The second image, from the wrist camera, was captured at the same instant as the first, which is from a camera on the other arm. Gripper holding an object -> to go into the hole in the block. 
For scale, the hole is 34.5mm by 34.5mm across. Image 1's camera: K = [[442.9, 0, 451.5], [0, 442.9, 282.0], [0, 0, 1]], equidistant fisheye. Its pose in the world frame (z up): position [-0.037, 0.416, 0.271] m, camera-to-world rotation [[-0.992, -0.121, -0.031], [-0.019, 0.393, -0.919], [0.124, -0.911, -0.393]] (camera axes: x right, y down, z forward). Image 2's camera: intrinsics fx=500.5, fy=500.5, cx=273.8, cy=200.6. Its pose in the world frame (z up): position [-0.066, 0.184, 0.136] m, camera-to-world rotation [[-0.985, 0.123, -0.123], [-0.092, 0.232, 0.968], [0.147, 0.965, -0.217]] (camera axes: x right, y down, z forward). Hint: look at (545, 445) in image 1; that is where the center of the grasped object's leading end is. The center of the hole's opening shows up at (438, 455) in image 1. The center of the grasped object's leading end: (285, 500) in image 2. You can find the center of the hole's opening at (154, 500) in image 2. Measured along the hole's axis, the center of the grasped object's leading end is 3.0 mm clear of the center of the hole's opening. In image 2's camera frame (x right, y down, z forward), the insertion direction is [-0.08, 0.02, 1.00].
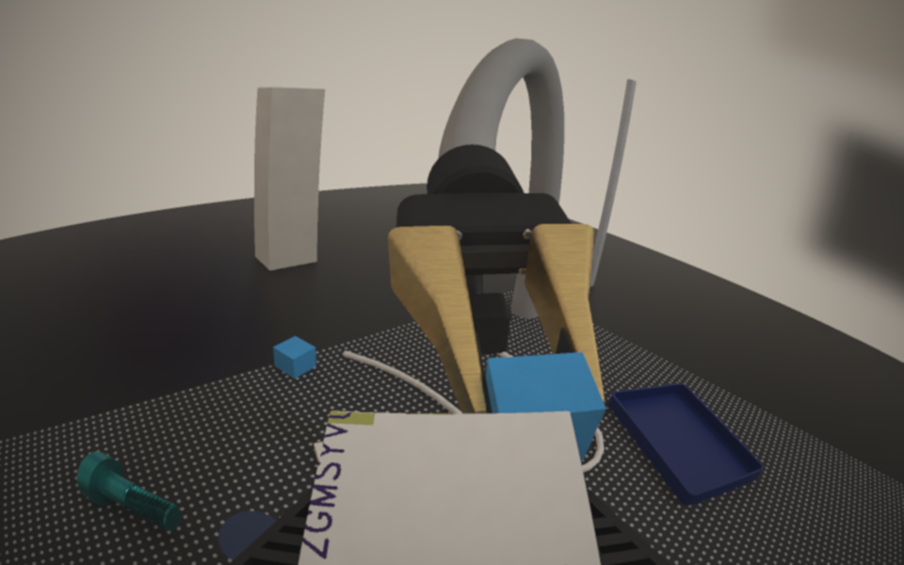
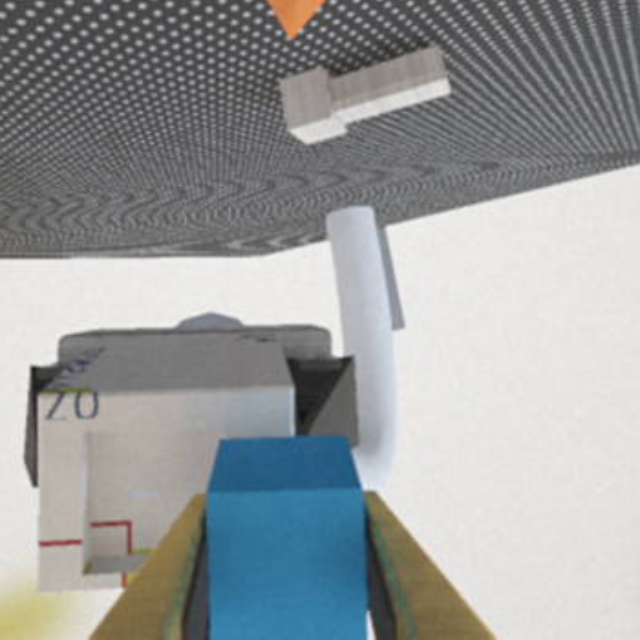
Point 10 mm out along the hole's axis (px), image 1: (439, 428)
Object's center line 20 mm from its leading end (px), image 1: (531, 395)
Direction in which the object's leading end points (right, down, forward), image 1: [0.08, 0.58, -0.81]
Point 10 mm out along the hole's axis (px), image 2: (146, 525)
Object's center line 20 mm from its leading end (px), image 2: (286, 557)
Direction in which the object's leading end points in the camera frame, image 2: [0.01, 0.02, 1.00]
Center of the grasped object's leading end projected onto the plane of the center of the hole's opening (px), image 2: (284, 493)
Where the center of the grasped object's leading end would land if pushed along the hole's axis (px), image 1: (546, 453)
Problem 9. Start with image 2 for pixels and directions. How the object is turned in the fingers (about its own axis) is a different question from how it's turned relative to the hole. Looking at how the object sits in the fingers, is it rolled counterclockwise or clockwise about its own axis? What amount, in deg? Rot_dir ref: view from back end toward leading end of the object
Counterclockwise, 1°
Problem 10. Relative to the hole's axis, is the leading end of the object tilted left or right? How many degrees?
Right, 5°
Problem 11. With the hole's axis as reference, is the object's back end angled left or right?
Left
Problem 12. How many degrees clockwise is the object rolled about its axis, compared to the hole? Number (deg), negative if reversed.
-1
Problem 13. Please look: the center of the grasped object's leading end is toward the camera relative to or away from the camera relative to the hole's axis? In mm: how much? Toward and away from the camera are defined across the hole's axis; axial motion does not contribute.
Toward, 2.0 mm
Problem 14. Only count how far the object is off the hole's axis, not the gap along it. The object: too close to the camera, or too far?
Too close
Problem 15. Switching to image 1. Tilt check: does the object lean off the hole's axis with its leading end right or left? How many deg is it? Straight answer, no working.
Right, 5°
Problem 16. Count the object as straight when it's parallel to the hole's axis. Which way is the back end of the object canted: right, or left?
It's canted left.
